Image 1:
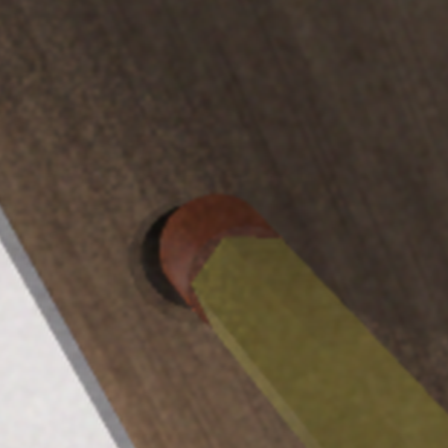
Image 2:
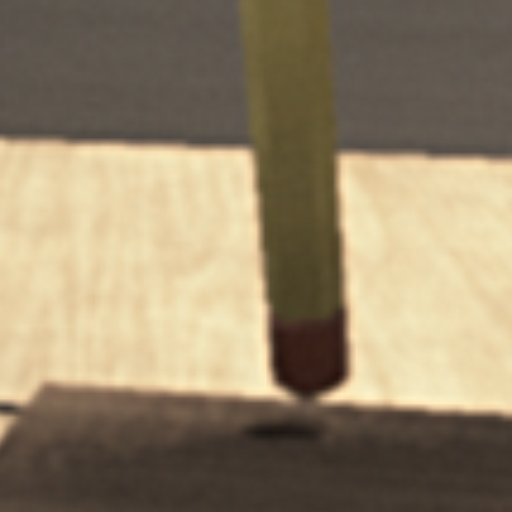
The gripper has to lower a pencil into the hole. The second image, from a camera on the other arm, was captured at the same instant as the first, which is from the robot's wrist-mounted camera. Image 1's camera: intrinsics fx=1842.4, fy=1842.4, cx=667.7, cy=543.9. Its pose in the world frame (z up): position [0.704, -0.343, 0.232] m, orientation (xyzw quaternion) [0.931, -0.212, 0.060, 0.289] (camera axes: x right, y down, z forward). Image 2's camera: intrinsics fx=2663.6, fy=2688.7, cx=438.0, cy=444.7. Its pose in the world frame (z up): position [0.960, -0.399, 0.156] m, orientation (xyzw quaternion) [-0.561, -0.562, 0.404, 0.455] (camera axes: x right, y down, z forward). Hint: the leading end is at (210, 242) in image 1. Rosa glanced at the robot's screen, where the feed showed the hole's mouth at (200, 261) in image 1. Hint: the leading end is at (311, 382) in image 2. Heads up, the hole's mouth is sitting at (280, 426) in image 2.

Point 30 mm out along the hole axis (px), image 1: (211, 422)
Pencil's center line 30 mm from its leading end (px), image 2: (292, 123)
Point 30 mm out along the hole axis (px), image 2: (292, 152)
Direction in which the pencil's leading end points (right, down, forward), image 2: [0.04, 0.87, 0.49]
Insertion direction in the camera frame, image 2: [-0.06, 0.96, 0.26]
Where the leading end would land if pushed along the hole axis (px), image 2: (309, 433)
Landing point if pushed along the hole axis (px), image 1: (208, 217)
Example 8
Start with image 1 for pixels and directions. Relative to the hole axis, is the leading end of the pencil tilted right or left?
Left
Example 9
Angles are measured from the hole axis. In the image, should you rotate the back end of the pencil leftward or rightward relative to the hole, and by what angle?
Leftward, 15°
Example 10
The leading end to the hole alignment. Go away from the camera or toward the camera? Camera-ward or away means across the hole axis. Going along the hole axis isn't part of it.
Away
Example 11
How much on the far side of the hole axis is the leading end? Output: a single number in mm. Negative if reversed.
-4.0
